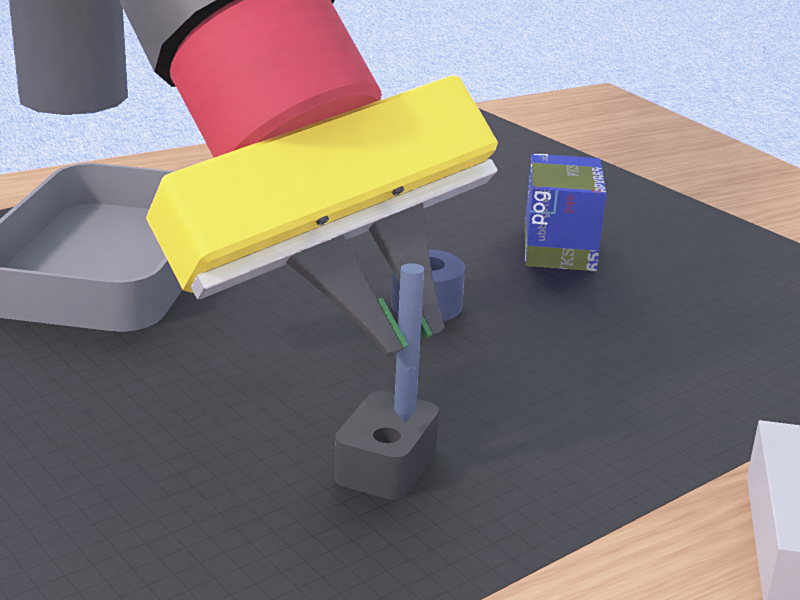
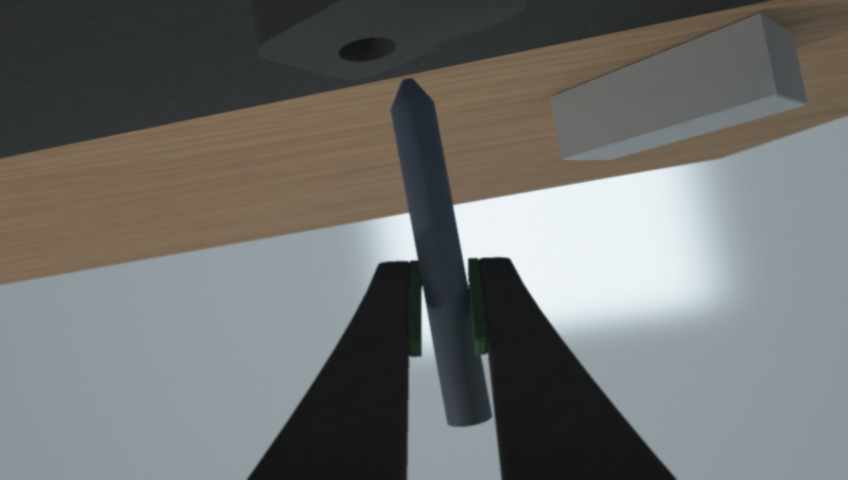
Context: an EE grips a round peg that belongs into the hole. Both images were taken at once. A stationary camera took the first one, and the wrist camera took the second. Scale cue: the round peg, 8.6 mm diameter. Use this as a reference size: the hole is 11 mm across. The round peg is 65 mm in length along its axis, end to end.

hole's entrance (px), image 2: [367, 50]
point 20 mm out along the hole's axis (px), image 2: [386, 153]
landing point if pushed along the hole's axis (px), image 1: [403, 433]
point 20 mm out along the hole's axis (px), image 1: [388, 391]
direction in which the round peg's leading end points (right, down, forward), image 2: [-0.18, -0.98, 0.04]
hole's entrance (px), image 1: [387, 435]
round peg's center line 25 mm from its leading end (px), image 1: [407, 364]
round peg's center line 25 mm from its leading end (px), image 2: [431, 208]
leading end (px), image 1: [404, 419]
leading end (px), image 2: [407, 80]
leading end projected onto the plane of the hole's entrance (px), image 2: [401, 48]
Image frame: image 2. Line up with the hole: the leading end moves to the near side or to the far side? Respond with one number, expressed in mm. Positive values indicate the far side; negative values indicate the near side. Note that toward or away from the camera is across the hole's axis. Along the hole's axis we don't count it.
-2
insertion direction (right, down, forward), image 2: [-0.18, -0.98, 0.04]
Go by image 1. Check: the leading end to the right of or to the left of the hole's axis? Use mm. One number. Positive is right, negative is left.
7
